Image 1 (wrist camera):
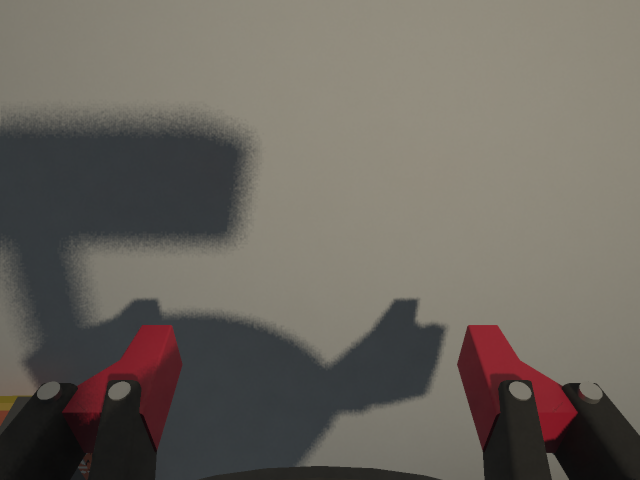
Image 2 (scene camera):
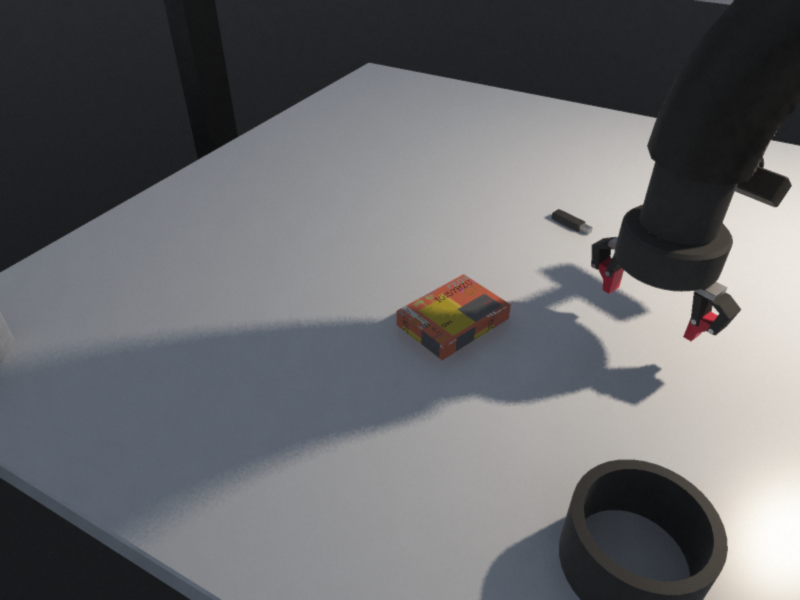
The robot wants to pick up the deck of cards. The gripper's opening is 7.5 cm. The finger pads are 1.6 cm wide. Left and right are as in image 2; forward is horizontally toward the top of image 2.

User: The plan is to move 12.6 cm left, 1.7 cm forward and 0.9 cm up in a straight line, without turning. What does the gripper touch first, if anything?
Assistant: Nothing
